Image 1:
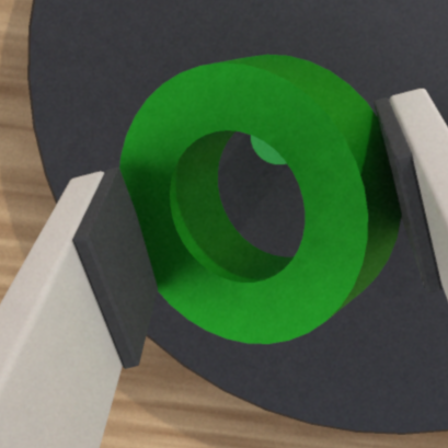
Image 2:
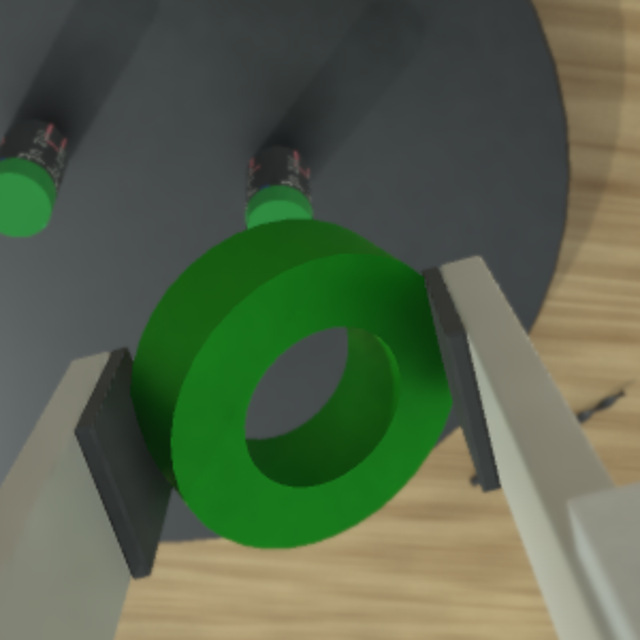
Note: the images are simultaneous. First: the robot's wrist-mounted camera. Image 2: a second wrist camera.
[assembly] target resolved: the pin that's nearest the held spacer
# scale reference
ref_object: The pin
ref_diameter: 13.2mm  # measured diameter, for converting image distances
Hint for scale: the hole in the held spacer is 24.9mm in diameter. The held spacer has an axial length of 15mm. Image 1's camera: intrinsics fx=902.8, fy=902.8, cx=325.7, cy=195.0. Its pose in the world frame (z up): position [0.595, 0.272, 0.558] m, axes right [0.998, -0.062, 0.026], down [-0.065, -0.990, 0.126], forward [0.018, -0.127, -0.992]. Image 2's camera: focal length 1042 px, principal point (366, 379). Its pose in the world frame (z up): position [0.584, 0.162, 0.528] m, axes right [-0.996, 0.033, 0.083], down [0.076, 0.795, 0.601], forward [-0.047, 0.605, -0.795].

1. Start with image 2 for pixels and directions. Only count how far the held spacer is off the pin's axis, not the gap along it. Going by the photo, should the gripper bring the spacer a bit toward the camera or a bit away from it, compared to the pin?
A bit away from the camera, 5.9 mm.
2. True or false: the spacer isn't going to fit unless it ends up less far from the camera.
False
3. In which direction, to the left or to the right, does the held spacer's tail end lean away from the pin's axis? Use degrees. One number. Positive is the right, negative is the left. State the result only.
27
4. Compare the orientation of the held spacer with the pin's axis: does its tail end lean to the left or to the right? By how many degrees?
right, 27°
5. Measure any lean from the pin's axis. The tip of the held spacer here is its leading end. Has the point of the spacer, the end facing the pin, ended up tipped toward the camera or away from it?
Away from it
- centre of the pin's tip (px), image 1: (279, 135)
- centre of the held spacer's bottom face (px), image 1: (279, 187)
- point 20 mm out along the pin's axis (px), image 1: (277, 141)
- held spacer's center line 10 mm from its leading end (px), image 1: (250, 201)
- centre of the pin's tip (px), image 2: (279, 231)
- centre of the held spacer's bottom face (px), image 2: (276, 365)
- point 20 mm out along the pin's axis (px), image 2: (281, 286)
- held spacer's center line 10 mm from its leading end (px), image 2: (309, 394)
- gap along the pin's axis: 51.6 mm
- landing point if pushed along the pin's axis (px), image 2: (272, 203)
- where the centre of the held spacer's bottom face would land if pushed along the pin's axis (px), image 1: (284, 161)
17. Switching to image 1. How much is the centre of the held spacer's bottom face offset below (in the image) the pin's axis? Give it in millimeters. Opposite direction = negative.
5.9
